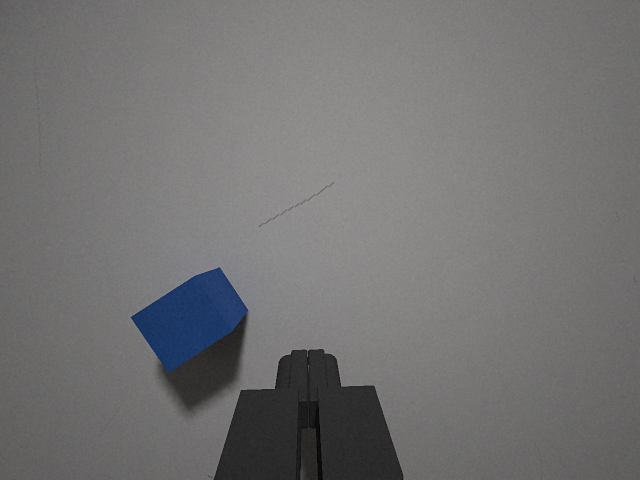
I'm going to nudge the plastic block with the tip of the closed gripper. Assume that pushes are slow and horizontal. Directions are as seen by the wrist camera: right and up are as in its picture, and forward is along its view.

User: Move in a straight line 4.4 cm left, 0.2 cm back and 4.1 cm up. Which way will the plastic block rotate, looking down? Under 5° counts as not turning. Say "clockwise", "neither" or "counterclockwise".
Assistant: counterclockwise

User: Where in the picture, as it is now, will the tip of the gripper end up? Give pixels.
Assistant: [215, 276]

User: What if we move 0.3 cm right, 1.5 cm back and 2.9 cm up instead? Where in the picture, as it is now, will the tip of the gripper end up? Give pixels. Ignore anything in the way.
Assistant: [312, 308]

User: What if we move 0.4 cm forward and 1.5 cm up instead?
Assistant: [308, 327]

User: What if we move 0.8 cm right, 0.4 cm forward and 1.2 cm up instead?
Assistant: [324, 333]
